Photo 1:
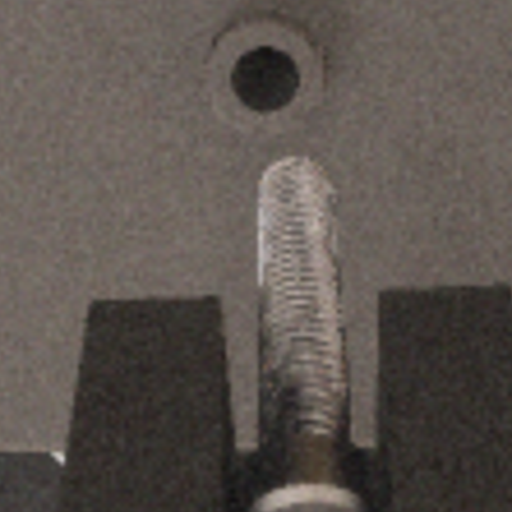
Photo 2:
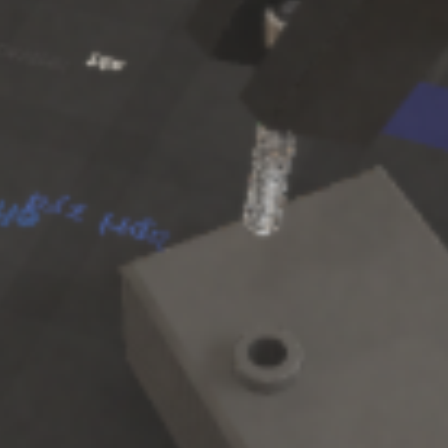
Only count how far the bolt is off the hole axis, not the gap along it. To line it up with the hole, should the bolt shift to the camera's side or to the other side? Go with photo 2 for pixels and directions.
the camera's side

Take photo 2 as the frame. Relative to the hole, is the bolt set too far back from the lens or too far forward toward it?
Too far back from the lens, 2.2 mm.

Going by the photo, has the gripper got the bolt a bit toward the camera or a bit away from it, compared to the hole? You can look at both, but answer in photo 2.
A bit away from the camera, 2.2 mm.

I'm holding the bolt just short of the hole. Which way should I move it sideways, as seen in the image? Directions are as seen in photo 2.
Right.

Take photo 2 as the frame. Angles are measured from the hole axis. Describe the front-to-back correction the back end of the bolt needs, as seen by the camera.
Leaning toward the camera

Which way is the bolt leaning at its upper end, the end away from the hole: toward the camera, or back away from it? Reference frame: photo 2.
Back away from it

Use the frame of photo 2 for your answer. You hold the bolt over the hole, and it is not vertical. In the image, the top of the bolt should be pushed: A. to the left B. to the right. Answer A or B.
A

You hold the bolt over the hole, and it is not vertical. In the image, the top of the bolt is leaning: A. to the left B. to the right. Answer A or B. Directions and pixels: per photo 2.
B

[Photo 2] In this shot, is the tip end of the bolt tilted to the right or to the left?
It's tilted to the left.
